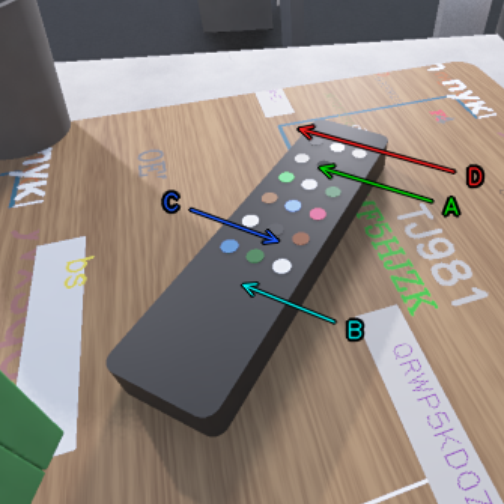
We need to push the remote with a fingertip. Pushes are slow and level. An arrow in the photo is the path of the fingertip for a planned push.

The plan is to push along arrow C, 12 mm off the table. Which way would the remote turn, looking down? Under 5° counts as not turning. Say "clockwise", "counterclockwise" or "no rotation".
counterclockwise
